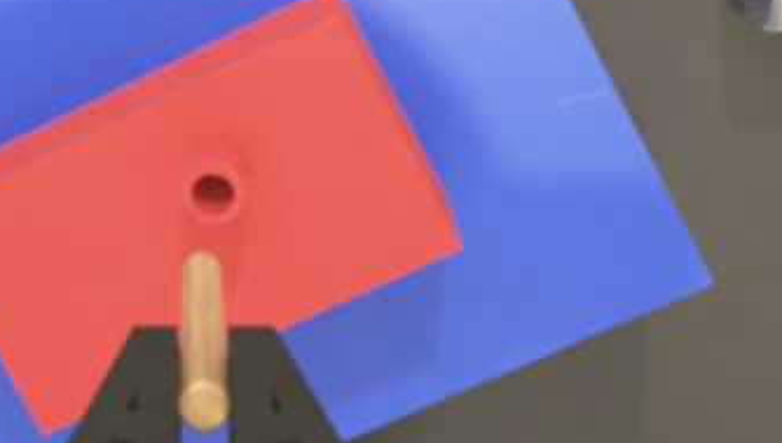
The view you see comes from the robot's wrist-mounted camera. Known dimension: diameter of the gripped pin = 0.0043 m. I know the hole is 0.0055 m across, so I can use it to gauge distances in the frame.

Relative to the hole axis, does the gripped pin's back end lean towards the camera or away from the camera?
Towards

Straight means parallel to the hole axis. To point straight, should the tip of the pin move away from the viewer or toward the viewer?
toward

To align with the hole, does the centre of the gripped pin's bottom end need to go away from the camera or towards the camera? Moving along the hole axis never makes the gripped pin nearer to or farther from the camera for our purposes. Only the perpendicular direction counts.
Towards

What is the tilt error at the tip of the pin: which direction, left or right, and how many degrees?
Left, 3.0°

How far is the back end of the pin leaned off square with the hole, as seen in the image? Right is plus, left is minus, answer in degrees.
3.0°
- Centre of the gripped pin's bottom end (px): [202, 270]
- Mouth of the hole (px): [212, 194]
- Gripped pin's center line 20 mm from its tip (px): [203, 327]
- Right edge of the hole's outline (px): [234, 198]
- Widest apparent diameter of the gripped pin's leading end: 38 px
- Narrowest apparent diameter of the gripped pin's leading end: 37 px
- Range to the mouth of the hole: 16.8 cm
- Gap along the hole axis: 11.9 mm
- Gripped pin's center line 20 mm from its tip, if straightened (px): [187, 353]
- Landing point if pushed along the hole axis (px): [209, 230]
